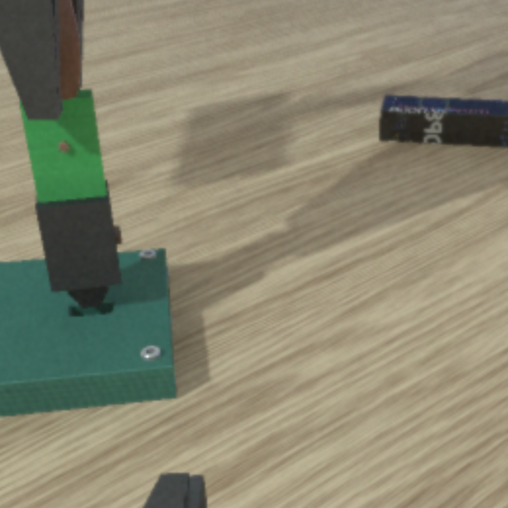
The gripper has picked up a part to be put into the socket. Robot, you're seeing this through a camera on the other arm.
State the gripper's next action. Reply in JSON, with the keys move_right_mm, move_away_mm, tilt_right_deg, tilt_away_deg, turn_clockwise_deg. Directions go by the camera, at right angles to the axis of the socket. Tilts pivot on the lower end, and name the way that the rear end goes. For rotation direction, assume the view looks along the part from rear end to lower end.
{"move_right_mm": 0.0, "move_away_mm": 0.1, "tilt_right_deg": 0, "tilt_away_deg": -2, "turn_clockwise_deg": 4}
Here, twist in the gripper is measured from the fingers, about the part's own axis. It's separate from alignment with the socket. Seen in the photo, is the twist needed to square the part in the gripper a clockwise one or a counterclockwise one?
It's a clockwise twist.
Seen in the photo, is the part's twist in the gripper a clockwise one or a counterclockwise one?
It's a counterclockwise twist.
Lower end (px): [91, 305]
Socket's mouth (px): [91, 308]
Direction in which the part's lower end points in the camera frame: [0.01, 0.84, 0.54]
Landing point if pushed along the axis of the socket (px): [91, 308]
